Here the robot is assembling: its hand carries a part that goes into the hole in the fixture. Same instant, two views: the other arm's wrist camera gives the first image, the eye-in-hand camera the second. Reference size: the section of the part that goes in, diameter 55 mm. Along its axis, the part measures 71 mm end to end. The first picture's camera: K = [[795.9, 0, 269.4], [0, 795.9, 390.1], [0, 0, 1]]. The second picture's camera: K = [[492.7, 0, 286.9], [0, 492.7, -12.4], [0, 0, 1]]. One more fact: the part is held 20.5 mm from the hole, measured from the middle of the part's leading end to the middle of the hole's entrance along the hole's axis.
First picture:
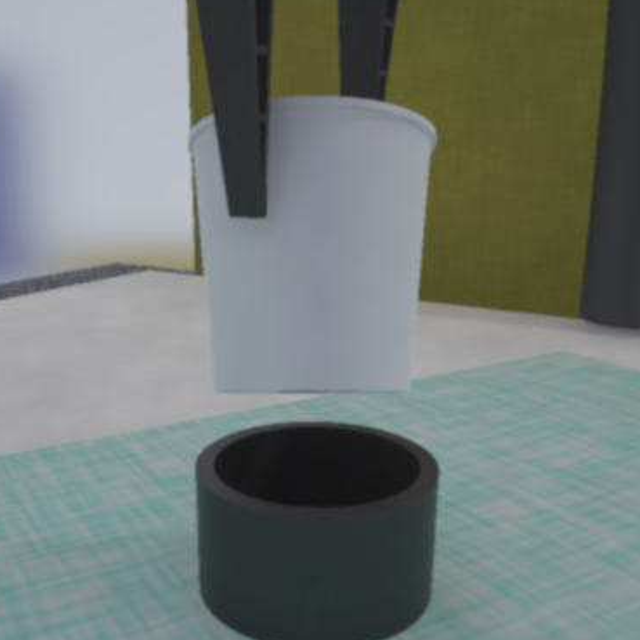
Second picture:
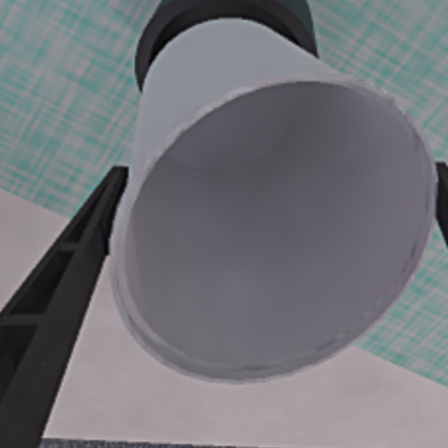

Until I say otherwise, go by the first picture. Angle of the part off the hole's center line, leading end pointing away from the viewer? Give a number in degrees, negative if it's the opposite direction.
-19

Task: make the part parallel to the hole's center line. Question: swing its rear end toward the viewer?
yes

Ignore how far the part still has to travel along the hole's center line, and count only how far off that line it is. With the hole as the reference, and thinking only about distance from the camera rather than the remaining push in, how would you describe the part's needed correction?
Closer to the camera

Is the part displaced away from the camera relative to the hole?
Yes

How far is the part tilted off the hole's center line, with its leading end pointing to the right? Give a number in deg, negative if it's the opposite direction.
1
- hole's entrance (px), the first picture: [316, 462]
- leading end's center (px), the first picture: [311, 392]
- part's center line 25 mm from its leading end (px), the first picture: [311, 304]
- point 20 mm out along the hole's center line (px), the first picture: [317, 396]
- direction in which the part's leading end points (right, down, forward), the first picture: [0.00, 1.00, -0.02]
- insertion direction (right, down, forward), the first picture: [0.00, 0.95, 0.30]
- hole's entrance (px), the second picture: [227, 72]
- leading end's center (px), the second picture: [225, 97]
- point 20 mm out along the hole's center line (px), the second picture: [222, 102]
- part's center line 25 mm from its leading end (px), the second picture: [242, 131]
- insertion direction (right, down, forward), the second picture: [-0.02, -0.35, 0.94]
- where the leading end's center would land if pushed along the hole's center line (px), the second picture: [231, 67]
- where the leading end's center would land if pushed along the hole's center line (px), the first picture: [310, 459]

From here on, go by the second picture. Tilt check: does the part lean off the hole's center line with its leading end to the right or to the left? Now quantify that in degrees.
15 degrees left
